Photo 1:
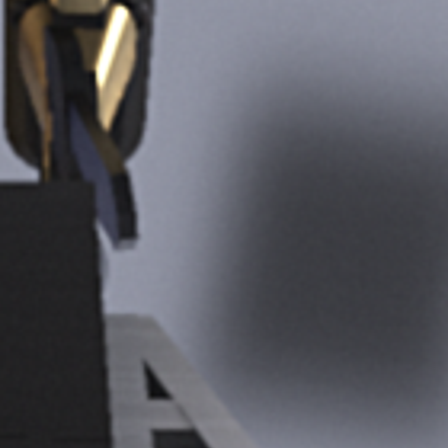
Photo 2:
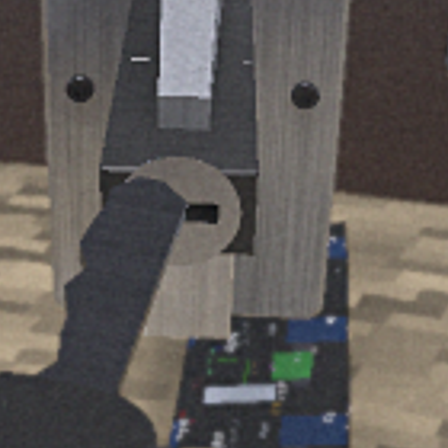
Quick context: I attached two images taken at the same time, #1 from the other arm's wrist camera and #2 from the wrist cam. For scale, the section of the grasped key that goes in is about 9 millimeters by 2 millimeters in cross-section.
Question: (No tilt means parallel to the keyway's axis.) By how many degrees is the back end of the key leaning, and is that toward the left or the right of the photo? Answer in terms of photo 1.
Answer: 7.1°, toward the left.
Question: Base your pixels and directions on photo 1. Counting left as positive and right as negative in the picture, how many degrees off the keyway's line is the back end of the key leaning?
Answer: 7.1°
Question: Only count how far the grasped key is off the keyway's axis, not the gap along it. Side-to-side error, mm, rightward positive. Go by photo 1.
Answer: 9.8 mm
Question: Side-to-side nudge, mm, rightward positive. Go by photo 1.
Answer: -9.8 mm
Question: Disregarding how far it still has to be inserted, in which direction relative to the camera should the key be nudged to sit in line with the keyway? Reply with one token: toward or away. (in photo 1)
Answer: toward
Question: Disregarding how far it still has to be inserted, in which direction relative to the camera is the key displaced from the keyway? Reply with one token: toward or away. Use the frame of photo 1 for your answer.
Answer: away
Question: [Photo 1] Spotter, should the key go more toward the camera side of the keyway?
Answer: Yes
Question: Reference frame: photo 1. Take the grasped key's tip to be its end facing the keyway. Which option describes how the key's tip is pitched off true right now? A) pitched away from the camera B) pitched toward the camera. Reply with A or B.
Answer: B
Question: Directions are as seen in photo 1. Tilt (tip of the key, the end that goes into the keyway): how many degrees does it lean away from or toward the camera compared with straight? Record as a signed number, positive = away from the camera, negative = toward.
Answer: -9.7°
